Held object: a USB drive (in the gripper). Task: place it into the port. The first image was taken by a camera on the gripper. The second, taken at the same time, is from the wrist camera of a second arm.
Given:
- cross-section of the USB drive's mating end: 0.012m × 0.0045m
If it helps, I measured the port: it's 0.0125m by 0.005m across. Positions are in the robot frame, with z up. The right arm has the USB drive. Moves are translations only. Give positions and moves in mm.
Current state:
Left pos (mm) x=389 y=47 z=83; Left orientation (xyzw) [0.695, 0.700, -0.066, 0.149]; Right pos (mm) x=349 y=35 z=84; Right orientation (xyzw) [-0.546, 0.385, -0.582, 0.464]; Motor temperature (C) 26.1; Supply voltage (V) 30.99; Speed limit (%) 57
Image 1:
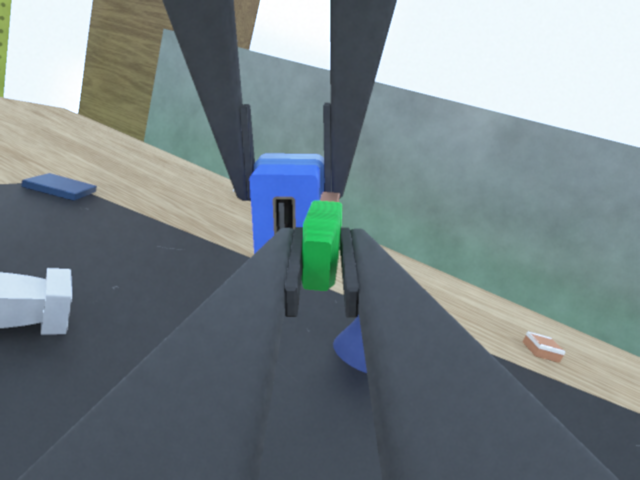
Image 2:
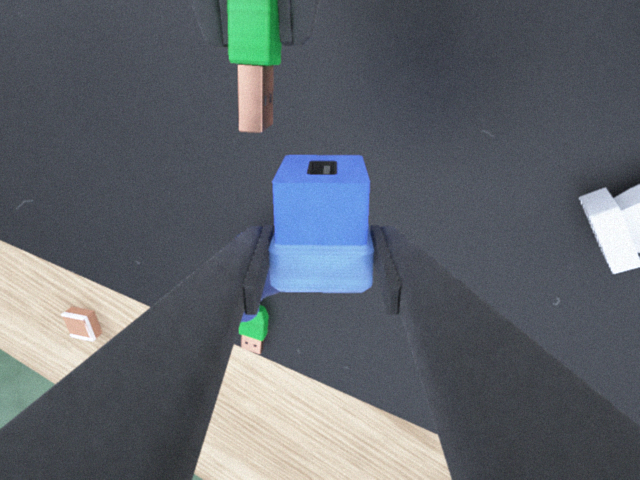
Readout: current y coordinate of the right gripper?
35

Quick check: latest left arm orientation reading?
[0.695, 0.700, -0.066, 0.149]

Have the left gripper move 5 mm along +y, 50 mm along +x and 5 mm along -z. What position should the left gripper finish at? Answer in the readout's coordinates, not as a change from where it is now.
x=439 y=52 z=78
